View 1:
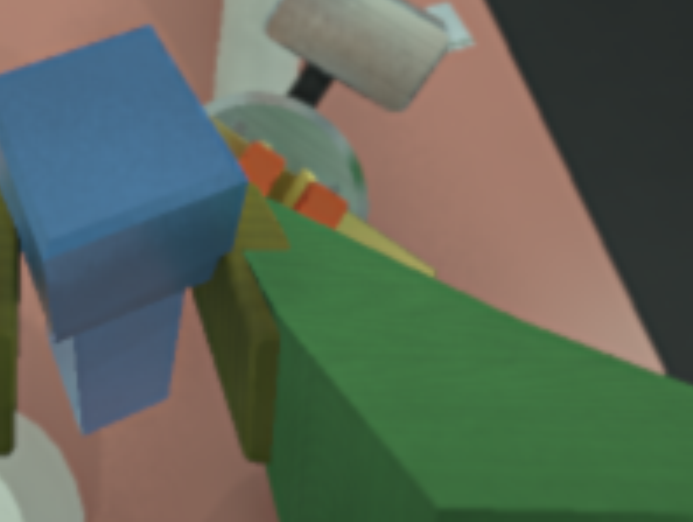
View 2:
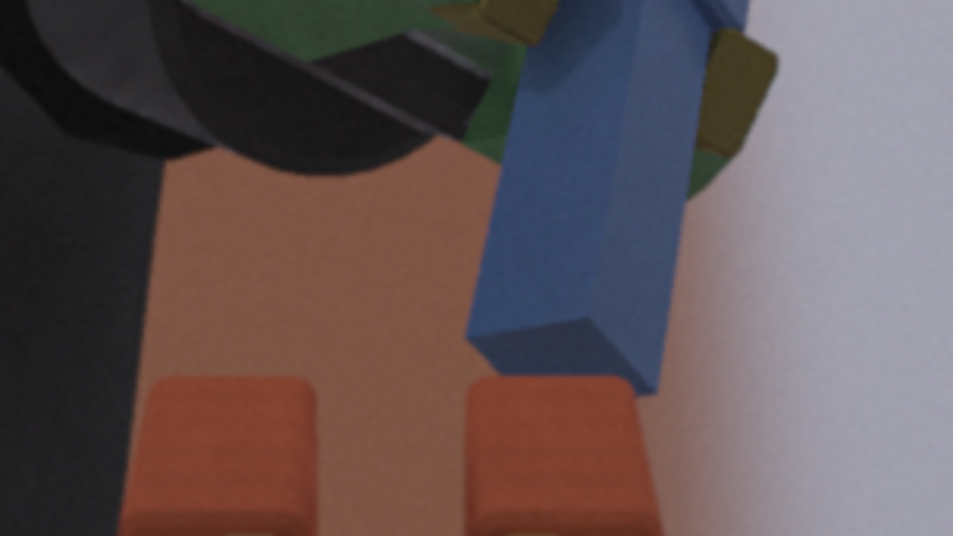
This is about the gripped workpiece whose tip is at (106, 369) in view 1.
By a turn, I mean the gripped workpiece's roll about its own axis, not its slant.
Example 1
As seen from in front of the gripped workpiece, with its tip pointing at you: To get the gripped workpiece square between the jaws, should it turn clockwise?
No
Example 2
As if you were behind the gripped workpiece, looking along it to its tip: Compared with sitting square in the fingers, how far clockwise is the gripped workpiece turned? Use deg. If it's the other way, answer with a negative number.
-21
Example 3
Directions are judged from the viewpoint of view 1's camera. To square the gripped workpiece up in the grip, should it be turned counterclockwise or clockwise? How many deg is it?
21 degrees clockwise
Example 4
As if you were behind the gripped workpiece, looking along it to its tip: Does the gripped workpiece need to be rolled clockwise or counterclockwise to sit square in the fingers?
Clockwise
